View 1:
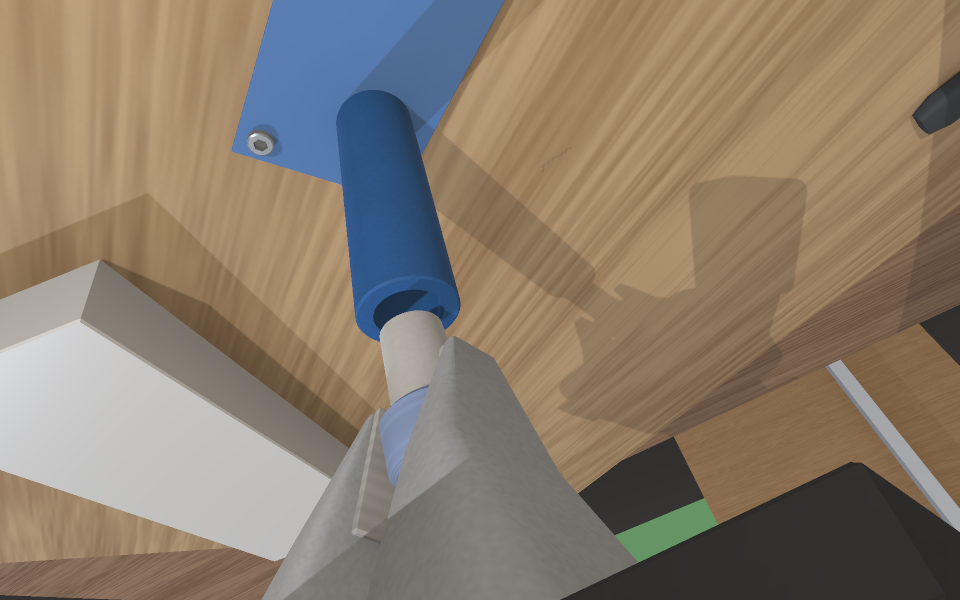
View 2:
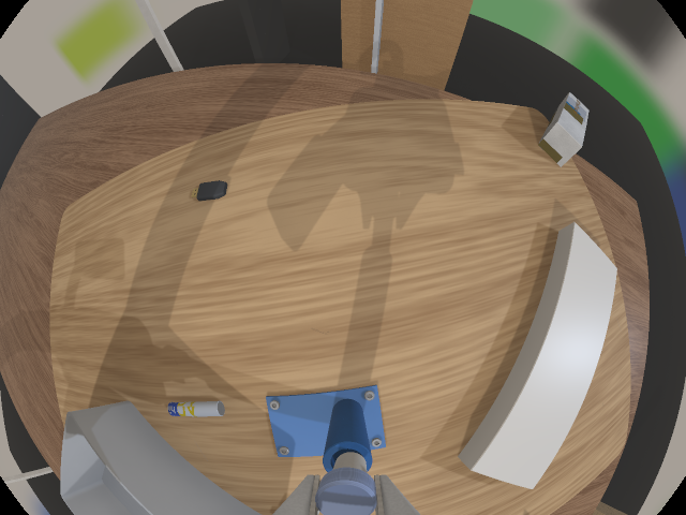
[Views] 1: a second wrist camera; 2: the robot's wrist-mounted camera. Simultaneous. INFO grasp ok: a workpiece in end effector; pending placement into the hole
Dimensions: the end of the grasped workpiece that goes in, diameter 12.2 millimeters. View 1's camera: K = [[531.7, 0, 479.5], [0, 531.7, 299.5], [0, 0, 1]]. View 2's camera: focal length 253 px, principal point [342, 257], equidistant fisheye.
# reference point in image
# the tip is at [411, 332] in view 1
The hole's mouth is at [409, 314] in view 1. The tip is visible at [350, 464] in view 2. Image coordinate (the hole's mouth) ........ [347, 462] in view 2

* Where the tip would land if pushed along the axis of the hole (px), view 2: [350, 460]
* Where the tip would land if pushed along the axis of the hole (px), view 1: [408, 319]
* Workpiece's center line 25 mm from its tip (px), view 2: [345, 502]
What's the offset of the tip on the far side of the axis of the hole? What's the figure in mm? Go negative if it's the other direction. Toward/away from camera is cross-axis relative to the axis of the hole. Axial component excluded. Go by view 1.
1.4
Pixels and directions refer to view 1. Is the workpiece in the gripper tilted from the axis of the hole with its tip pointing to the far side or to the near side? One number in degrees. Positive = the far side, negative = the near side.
1.6
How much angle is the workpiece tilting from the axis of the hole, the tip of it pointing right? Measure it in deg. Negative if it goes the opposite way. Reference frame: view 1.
-3.9
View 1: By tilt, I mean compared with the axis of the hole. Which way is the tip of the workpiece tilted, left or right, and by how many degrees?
Left, 3.9 degrees
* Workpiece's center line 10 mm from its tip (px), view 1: [423, 378]
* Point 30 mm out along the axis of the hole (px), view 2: [347, 509]
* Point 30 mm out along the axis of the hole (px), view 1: [438, 474]
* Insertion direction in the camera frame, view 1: [-0.22, -0.74, 0.63]
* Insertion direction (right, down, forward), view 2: [0.02, 0.28, 0.96]
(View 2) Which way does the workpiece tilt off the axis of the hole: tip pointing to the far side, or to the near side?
Far side
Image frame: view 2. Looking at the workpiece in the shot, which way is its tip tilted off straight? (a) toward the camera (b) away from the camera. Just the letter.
b
